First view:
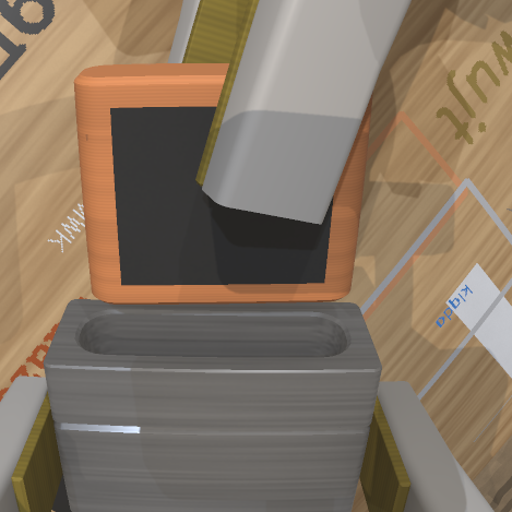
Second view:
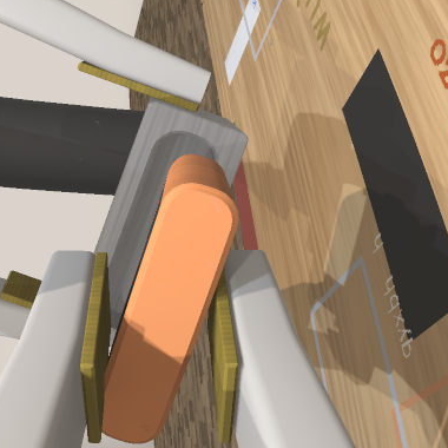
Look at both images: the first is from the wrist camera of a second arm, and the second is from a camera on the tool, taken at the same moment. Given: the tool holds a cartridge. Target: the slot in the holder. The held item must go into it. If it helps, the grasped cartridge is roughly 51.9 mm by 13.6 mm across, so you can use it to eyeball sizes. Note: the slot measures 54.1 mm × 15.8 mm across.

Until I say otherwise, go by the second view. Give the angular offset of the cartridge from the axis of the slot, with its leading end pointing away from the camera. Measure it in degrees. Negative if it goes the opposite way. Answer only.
1

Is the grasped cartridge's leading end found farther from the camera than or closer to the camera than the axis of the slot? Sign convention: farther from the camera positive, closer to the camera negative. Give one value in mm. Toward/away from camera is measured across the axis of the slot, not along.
3.0

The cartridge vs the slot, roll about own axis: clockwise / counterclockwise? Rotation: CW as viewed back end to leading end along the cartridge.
Counterclockwise

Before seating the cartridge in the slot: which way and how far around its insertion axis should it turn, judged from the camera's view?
clockwise 2°

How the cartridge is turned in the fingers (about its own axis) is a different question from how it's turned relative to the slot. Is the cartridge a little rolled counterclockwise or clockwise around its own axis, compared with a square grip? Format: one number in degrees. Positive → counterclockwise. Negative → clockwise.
-18

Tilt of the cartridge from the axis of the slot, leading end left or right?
Right

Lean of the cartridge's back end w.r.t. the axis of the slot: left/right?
Left
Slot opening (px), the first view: (213, 332)
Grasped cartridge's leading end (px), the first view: (221, 288)
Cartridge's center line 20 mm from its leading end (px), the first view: (223, 196)
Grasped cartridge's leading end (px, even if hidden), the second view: (169, 258)
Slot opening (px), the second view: (155, 238)
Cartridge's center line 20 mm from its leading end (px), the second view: (166, 284)
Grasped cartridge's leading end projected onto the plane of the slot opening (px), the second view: (169, 249)
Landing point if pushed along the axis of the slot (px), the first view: (221, 321)
